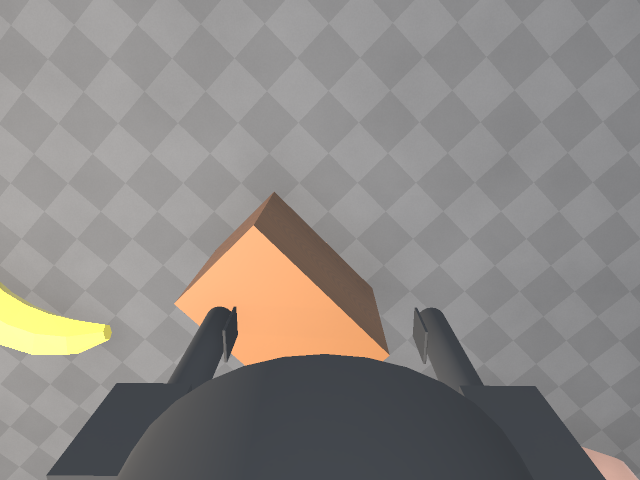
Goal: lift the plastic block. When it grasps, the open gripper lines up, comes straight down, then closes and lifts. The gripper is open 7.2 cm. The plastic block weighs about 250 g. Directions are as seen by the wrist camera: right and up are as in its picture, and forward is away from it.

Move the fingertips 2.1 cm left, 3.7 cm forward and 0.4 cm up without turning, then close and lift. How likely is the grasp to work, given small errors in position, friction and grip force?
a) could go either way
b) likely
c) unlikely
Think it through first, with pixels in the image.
Open fingertips: (208, 298) and (354, 299)
Their height above the table: 3.9 cm
Way in: a finger hits the plastic block at (360, 327).
Answer: c

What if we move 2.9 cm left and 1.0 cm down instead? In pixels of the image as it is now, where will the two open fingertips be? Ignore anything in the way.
(167, 345) and (343, 346)

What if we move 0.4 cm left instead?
(227, 320) and (403, 321)

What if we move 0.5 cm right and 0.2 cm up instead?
(248, 316) and (424, 317)

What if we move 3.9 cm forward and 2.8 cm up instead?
(251, 251) and (397, 251)

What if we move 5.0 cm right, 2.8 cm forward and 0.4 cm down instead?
(354, 319) and (507, 320)

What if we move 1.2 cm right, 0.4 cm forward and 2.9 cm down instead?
(268, 389) and (441, 390)

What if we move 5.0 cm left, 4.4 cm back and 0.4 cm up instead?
(50, 332) and (280, 334)

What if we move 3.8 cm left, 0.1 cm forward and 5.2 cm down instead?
(146, 445) and (321, 446)
